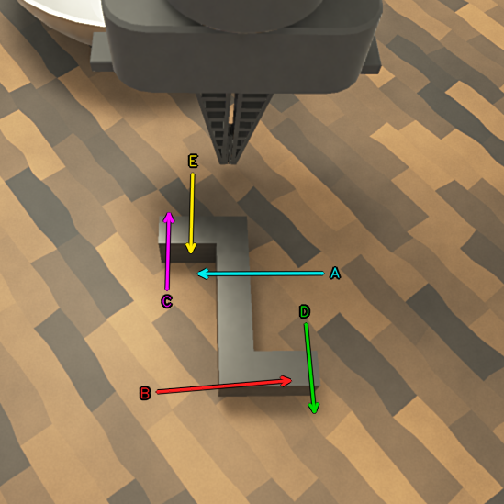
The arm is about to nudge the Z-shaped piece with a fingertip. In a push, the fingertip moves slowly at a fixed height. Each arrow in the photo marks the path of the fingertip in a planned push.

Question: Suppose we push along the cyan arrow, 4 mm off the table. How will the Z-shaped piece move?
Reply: It slides, and turns counterclockwise by about 35° (seen from above).
